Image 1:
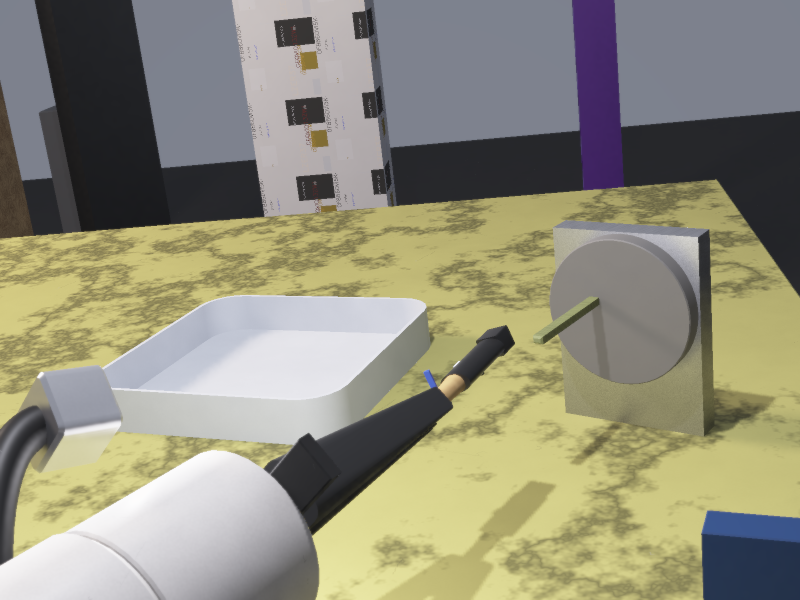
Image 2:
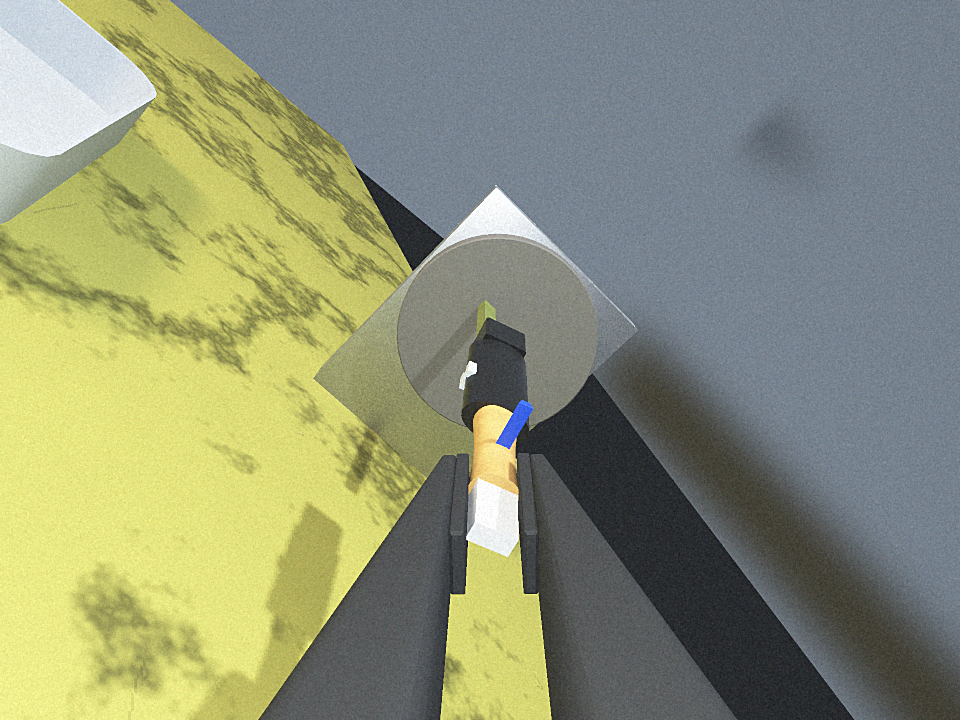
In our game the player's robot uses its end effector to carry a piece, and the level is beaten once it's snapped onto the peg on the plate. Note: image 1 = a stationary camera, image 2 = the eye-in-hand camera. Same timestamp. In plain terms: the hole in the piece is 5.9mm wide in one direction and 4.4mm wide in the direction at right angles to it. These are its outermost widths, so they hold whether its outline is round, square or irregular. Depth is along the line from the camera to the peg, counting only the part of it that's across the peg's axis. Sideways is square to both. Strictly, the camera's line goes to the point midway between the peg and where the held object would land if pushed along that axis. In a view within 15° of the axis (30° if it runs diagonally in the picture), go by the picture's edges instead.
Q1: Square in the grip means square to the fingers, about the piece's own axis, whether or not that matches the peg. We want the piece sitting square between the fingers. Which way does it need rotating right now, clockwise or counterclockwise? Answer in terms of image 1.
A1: It needs rotating counterclockwise, by 27°.
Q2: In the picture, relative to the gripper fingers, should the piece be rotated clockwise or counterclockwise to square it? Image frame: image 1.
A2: It should be rotated counterclockwise.
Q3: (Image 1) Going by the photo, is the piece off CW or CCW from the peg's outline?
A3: It's off 18° CCW.
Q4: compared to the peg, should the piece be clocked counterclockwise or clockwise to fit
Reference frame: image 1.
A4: clockwise
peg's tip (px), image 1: (537, 340)
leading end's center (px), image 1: (501, 336)
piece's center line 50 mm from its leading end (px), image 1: (450, 388)
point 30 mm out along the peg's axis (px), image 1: (505, 362)
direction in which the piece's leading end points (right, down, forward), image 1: [0.50, -0.42, 0.76]
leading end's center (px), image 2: (498, 340)
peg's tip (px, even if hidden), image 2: (486, 353)
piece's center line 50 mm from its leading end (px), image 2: (495, 433)
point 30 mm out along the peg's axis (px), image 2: (485, 385)
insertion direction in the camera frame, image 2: [0.00, -0.29, 0.96]
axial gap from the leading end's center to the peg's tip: 23.8 mm
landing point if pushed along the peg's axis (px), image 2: (497, 319)
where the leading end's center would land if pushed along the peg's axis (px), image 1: (526, 320)
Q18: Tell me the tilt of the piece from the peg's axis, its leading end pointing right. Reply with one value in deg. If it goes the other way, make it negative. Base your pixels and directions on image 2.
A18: 1
